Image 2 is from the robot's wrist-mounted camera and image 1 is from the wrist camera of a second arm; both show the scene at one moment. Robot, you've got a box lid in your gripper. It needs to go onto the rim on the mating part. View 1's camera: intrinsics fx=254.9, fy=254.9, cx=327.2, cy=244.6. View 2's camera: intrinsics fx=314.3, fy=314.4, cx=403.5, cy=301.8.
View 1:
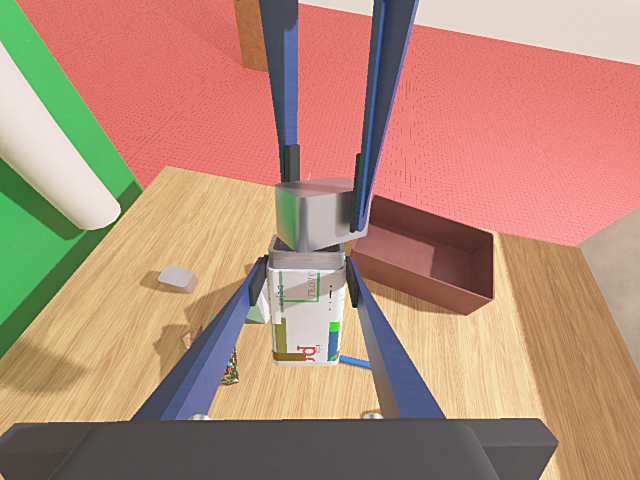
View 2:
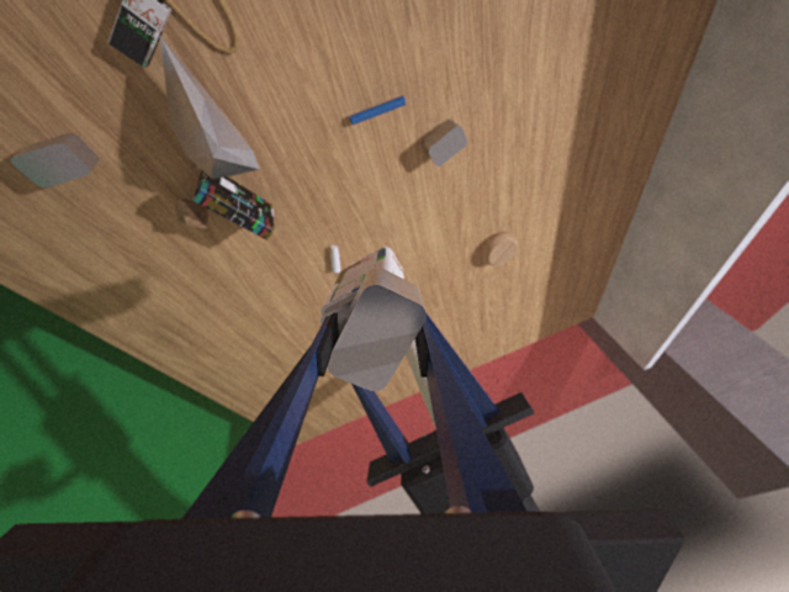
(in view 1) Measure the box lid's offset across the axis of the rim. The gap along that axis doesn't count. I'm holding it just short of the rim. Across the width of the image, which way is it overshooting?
To the right.
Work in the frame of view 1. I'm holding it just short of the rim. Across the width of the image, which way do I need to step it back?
To the left.
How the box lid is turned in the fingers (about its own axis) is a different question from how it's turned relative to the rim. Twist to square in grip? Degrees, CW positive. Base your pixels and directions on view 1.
-25.9°
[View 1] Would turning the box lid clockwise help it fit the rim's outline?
Yes.
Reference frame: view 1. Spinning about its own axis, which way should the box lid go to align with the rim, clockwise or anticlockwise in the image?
It should go clockwise.
